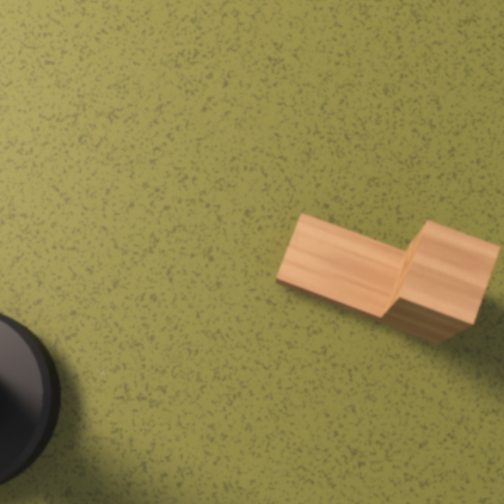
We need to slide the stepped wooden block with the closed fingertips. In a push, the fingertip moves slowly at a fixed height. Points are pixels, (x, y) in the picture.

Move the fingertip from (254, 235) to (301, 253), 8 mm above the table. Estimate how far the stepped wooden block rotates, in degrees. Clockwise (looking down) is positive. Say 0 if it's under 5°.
0
